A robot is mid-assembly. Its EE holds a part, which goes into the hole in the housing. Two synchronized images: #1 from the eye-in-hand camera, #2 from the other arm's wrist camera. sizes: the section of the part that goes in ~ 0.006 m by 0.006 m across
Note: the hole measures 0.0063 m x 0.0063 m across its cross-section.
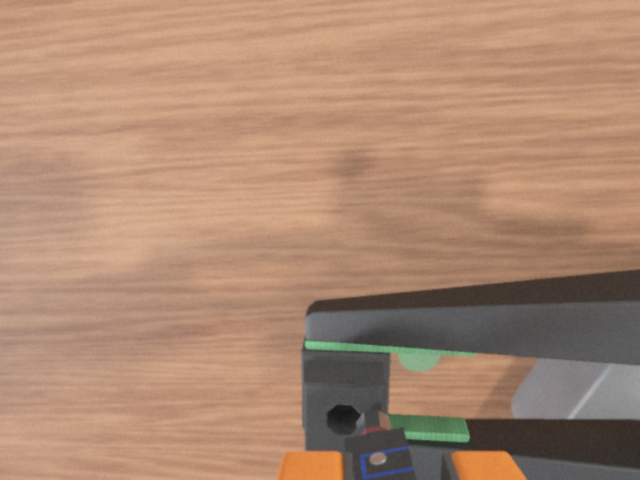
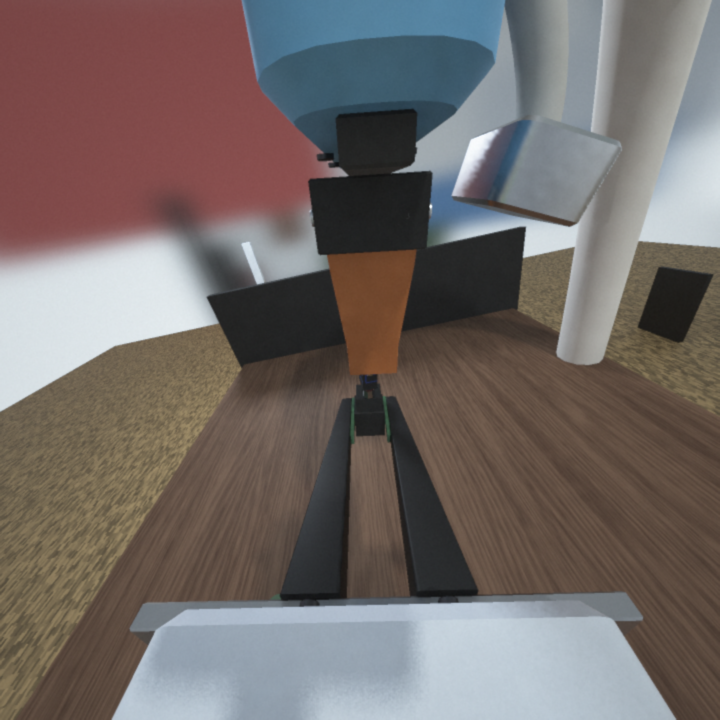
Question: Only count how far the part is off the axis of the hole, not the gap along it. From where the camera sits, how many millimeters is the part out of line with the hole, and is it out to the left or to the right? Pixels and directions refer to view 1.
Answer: 5 mm, to the right
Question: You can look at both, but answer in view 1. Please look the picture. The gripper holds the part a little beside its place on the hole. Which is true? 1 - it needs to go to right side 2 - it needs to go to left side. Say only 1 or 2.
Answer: 2
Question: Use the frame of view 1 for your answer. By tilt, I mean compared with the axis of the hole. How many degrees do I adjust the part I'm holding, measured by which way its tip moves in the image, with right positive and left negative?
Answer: 4°
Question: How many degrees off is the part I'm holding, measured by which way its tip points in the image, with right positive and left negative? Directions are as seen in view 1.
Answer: -4°
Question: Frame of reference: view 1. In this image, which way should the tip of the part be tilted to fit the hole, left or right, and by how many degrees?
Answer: Right, 4 degrees
